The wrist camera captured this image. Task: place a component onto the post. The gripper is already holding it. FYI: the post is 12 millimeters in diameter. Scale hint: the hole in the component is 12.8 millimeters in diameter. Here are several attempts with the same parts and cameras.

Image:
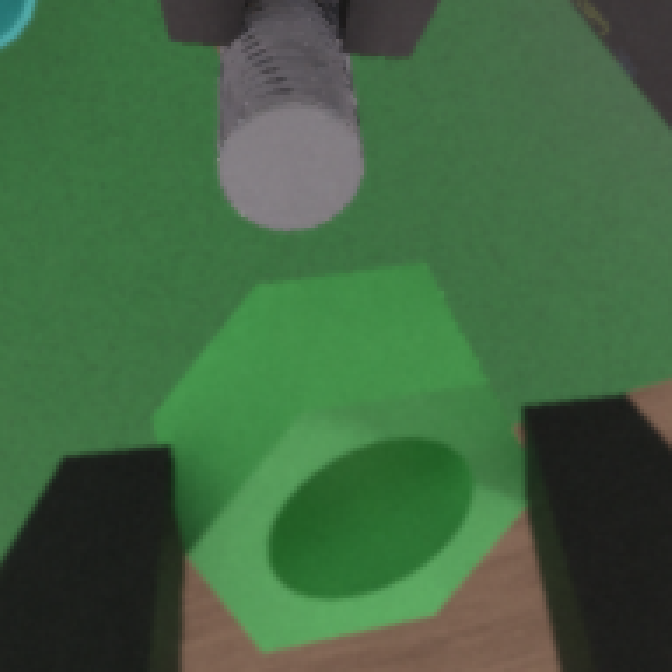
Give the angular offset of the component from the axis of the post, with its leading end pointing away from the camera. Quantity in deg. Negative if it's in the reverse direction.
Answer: -10
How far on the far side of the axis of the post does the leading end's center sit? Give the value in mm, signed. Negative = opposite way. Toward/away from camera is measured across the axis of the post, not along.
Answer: 1.5
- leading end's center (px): (321,386)
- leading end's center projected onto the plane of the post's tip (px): (306,184)
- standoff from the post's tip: 23.8 mm

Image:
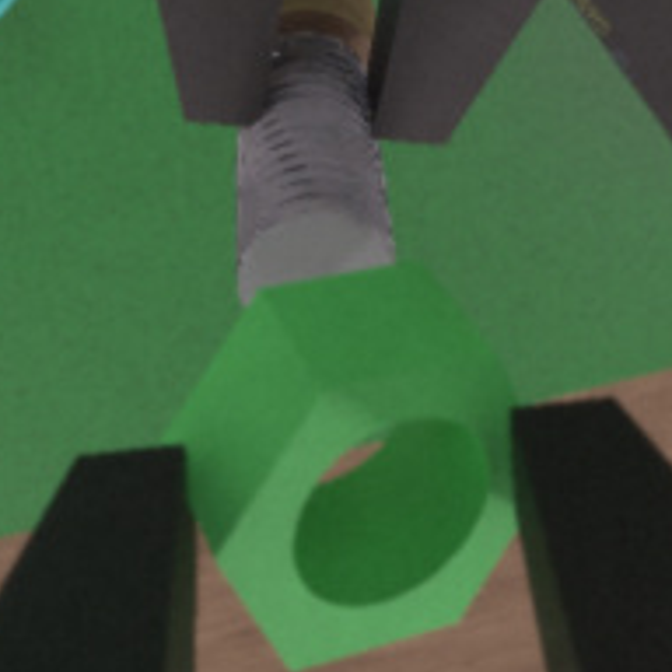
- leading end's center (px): (325,401)
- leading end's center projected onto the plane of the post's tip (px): (317,283)
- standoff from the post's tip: 11.9 mm

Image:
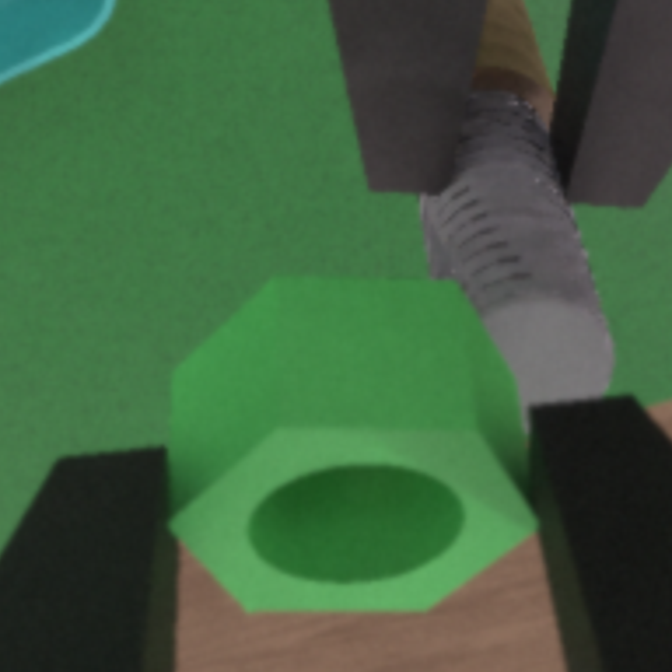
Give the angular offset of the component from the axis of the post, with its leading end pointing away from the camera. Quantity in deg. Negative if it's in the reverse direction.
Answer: -16
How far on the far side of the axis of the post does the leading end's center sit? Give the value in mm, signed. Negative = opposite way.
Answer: -5.2
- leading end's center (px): (346,370)
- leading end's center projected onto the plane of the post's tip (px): (344,331)
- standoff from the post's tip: 3.7 mm

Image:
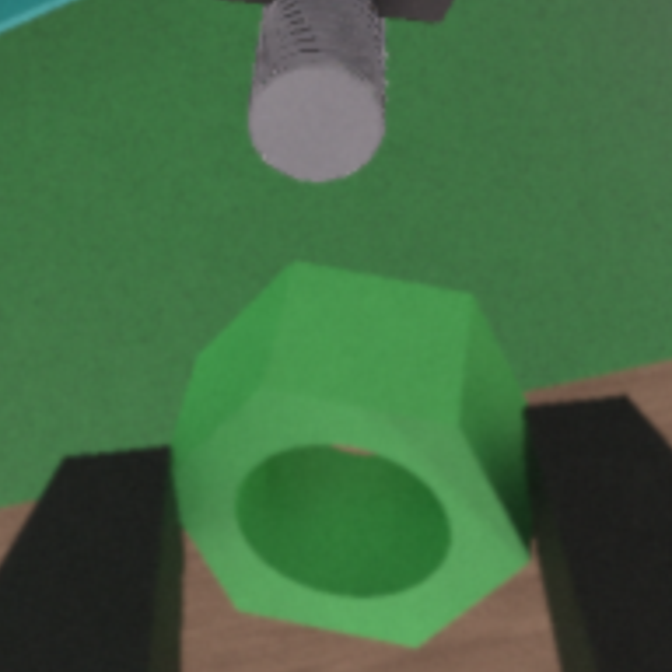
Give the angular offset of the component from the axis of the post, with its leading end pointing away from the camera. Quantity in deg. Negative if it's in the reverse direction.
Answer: -7
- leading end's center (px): (366,384)
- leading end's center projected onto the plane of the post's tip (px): (369,125)
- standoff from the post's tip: 30.9 mm

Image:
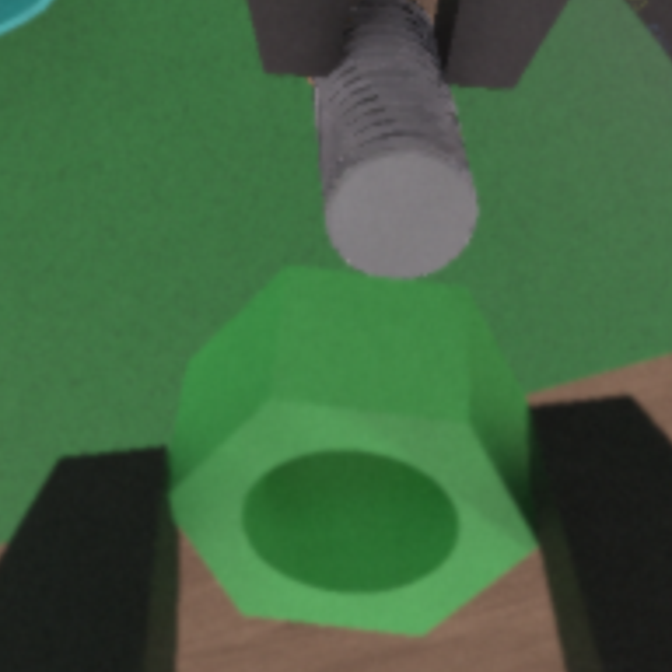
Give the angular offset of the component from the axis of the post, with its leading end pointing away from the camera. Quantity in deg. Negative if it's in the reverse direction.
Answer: -8
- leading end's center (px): (359,380)
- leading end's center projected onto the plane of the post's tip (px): (343,223)
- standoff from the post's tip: 16.8 mm

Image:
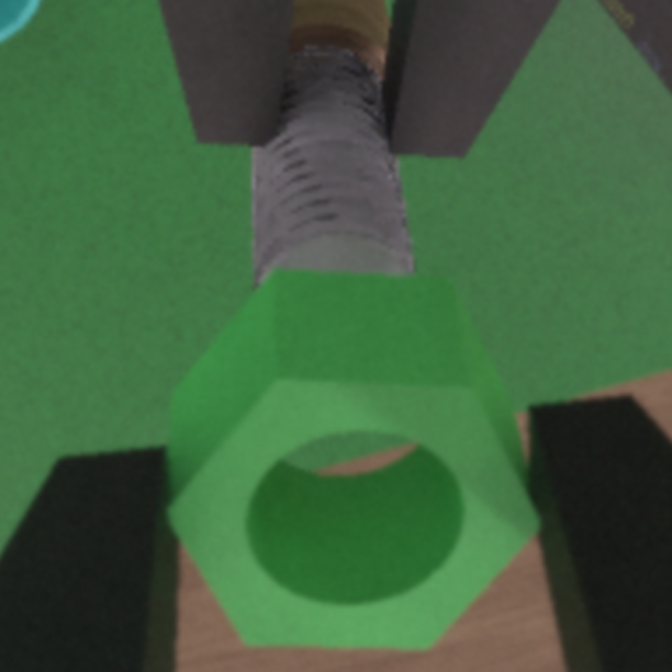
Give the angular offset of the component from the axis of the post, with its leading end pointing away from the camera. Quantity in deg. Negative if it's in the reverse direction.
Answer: 0
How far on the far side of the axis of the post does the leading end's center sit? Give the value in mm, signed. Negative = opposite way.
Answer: 0.0
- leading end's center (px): (344,395)
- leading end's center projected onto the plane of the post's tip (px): (337,306)
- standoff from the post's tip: 8.8 mm

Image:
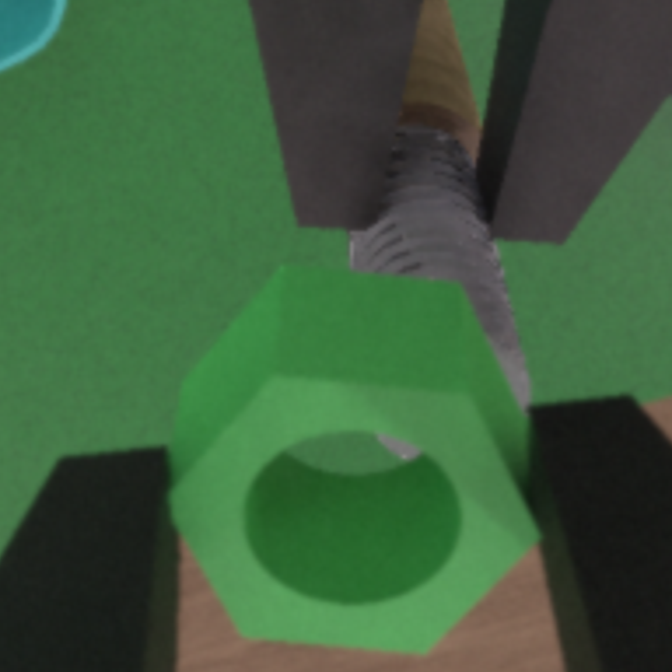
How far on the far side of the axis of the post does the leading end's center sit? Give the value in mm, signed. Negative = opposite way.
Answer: -6.8
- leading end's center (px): (354,395)
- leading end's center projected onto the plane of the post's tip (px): (348,337)
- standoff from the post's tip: 5.6 mm

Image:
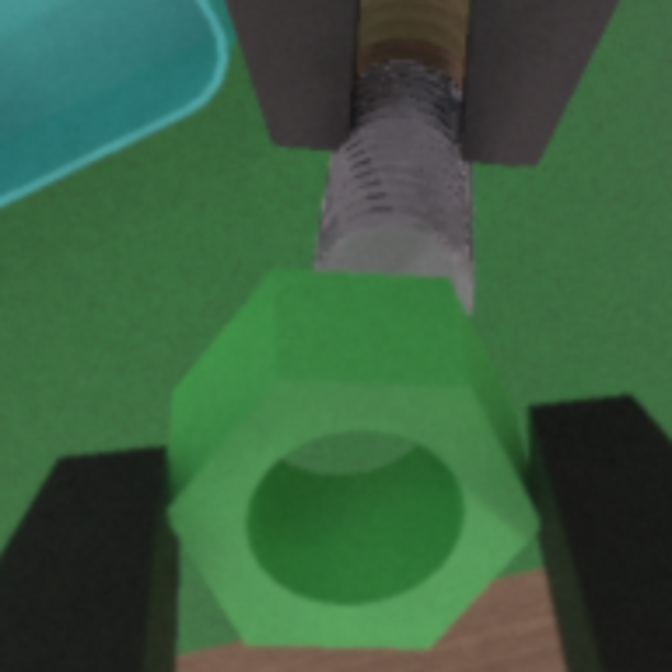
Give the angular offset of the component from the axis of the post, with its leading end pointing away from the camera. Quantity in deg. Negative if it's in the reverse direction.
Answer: -3
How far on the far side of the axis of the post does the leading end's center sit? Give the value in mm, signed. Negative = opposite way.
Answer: 0.6
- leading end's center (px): (344,395)
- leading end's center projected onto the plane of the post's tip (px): (355,302)
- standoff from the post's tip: 10.1 mm
